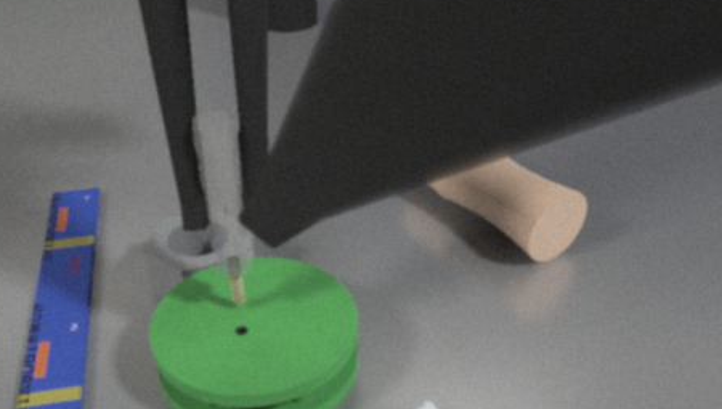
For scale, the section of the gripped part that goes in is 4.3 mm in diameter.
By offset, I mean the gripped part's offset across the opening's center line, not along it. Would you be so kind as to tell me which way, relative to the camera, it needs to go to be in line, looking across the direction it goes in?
Toward the camera
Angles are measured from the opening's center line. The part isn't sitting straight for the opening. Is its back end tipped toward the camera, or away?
Away
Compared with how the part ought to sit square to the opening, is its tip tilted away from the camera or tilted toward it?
Toward it
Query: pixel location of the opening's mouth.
(241, 330)
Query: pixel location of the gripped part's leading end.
(239, 300)
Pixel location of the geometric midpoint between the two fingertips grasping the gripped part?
(227, 224)
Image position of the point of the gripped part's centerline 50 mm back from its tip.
(219, 173)
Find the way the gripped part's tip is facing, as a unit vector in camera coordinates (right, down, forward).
[0.05, 0.76, 0.65]
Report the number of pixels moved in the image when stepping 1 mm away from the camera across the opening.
1.9
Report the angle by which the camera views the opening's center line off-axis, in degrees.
49°
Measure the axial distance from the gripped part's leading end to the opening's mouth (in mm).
3 mm
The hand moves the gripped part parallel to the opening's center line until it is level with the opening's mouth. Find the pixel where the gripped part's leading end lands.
(240, 307)
